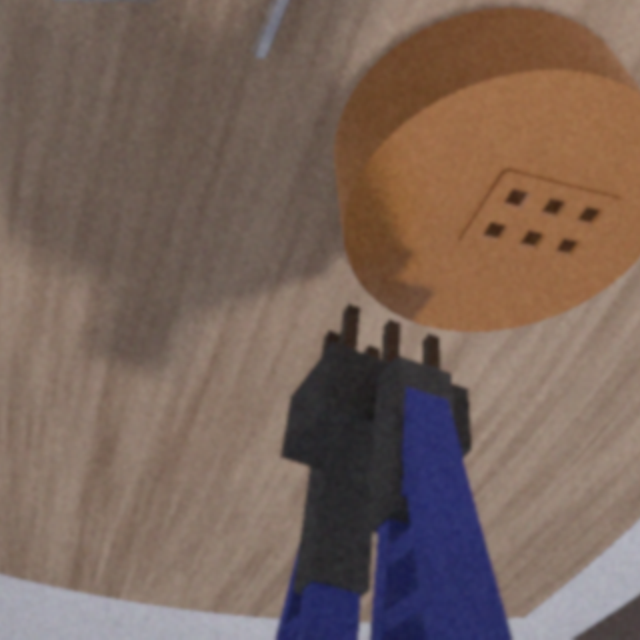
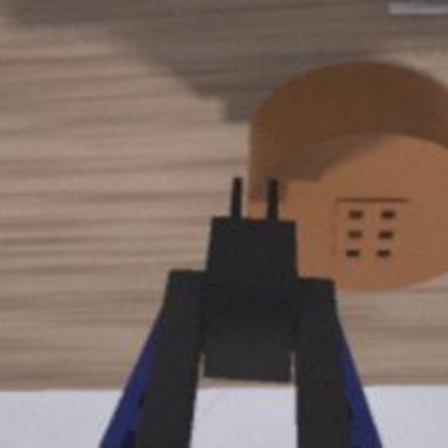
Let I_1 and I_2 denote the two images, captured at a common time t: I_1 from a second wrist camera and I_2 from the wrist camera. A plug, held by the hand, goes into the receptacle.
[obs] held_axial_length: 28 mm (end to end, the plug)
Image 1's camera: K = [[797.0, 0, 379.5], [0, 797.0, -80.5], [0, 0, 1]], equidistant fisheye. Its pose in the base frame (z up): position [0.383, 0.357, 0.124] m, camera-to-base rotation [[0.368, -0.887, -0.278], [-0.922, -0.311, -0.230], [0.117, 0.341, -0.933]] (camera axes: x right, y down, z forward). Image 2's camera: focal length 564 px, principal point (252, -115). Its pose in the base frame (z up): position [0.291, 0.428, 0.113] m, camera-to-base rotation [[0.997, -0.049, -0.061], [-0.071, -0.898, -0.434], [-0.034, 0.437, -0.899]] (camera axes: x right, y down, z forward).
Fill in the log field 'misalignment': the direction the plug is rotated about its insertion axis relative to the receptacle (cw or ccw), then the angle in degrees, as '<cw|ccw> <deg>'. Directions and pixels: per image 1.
cw 3
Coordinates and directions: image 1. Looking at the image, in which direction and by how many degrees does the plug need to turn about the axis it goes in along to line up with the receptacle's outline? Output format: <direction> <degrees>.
counterclockwise 3
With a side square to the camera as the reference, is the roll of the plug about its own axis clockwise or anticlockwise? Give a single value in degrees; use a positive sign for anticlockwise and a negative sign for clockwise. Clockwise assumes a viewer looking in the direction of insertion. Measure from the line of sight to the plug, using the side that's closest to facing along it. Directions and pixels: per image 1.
-25
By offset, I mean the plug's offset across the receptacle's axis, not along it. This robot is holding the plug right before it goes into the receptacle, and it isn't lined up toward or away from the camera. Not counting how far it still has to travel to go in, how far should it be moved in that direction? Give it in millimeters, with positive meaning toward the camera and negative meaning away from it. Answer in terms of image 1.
+10.5 mm
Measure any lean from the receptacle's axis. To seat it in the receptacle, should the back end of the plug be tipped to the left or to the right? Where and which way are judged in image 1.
right
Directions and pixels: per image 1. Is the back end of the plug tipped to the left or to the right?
left
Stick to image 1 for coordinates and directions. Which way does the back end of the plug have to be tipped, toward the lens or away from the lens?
Away from the lens
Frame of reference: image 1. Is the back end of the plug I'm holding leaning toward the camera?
Yes.
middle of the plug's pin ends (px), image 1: (381, 337)
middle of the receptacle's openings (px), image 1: (543, 224)
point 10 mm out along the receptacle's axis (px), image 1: (559, 261)
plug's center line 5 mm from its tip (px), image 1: (380, 357)
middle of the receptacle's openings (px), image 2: (370, 235)
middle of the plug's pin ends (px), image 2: (254, 210)
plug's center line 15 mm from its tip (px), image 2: (251, 270)
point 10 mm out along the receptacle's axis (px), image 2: (376, 277)
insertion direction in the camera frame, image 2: [0.03, -0.44, 0.90]
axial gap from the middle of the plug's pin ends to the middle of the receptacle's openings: 7.0 mm
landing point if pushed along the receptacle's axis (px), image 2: (255, 182)
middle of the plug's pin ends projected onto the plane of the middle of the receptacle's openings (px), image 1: (377, 310)
